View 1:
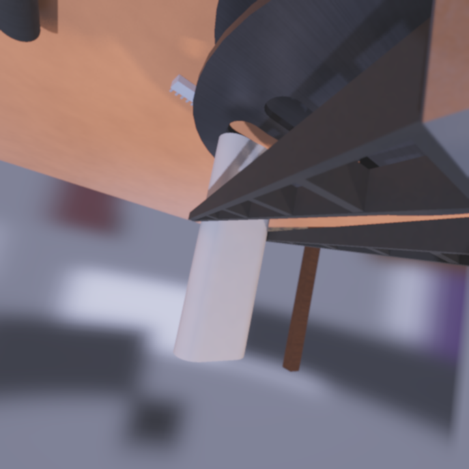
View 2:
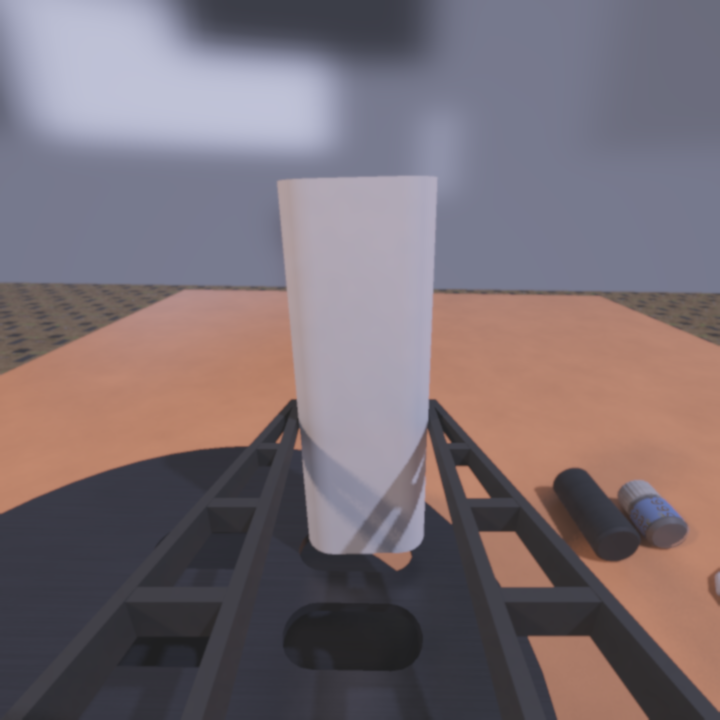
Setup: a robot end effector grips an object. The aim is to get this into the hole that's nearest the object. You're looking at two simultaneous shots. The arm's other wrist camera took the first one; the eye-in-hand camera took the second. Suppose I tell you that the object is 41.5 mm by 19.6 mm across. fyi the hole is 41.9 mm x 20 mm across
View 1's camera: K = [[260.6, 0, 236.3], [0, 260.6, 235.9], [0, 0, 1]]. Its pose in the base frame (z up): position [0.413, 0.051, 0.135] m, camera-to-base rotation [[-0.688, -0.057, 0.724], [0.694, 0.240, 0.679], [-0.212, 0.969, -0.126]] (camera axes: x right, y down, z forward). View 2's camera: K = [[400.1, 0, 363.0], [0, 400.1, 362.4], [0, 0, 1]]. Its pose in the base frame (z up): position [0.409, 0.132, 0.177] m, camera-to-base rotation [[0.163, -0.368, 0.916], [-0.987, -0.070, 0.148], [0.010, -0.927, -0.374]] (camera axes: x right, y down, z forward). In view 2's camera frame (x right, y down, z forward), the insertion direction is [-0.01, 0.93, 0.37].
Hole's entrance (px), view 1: (258, 140)
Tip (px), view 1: (251, 149)
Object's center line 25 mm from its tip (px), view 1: (242, 190)
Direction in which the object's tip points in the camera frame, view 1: [0.20, -0.98, 0.09]
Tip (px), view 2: (366, 531)
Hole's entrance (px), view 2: (355, 548)
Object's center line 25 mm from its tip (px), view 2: (364, 474)
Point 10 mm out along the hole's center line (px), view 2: (355, 527)
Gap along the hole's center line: 8.1 mm
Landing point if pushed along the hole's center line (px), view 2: (366, 548)
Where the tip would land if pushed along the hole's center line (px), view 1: (254, 137)
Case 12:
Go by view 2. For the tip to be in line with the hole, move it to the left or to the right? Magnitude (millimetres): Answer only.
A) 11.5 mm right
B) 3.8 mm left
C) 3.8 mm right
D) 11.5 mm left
B
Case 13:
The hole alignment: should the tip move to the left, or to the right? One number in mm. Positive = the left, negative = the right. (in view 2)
3.8
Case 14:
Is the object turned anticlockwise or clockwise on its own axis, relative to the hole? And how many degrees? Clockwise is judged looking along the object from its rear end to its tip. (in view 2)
1 degree anticlockwise
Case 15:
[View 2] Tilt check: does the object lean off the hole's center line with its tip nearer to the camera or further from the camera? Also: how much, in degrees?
1 degree nearer
